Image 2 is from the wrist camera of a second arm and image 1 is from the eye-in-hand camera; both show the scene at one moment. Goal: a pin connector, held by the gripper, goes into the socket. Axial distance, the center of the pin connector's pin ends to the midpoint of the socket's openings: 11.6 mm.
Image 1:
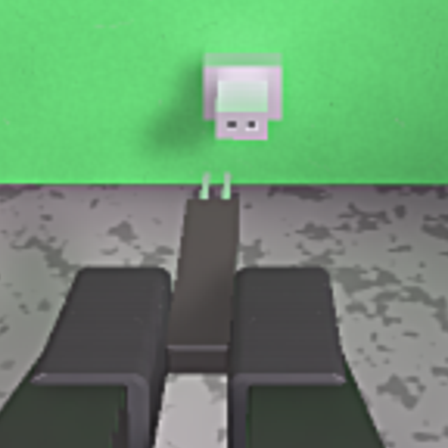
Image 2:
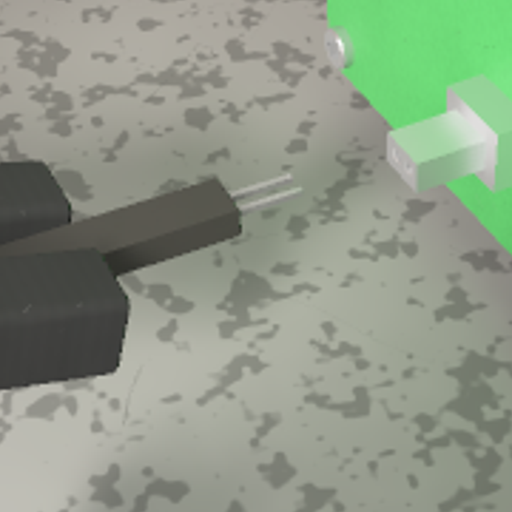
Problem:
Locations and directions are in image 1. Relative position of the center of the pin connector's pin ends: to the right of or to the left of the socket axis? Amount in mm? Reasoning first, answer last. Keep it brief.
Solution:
Tip at (217, 175), socket at (241, 125)
Gap along the axis ≈ 11.6 mm
Pushed straight in, it lands at (220, 129)
Its miss has a component of 20.8 px to the left
Scale that way ≈ 7.77 px/mm
Offset = 20.8 / 7.77 = 2.7 mm
So: 2.7 mm left
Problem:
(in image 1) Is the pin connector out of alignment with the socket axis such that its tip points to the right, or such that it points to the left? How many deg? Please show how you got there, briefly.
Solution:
Tip at (217, 175)
30 mm back along its center line: (200, 333)
If it were straight, that would be at (206, 334)
The difference has a component of 5.9 px to the left
At about 10.1 px/mm, that's 5.9 / 10.1 = 0.6 mm
Its back end leans asin(0.6 / 30) = 1° that way, so its tip points to the right
So: 1° right
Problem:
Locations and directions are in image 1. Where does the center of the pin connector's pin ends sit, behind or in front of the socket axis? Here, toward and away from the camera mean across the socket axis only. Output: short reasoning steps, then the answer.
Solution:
Image 1: tip at (217, 175), socket at (241, 125)
Image 2: tip at (296, 184), socket at (401, 162)
Let g be the gap along the axis, d the offset away from image 1's camera, and s the offset to the right in image 1
s ≈ -2.7 mm
In image 1 it looks 6.2 mm out along the axis: 0.48 g + 0.87 d + 0.01 s = 6.2
In image 2 it looks 11.6 mm out along the axis: 0.92 g + 0.28 d - 0.28 s = 11.6
Solving: g = 11.5 mm, d = 0.8 mm
So: Behind
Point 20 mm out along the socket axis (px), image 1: (238, 210)
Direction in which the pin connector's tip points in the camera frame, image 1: [0.02, -0.42, 0.91]
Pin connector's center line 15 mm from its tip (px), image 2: (167, 226)
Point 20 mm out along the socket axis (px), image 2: (235, 219)
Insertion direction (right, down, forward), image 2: [0.89, -0.33, 0.33]
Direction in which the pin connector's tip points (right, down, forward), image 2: [0.89, -0.31, 0.32]
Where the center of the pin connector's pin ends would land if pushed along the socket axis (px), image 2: (389, 153)
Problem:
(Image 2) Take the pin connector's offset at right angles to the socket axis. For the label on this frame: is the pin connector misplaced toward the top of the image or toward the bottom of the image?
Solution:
Top
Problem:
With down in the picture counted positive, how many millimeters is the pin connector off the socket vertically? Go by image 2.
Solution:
-1.4 mm
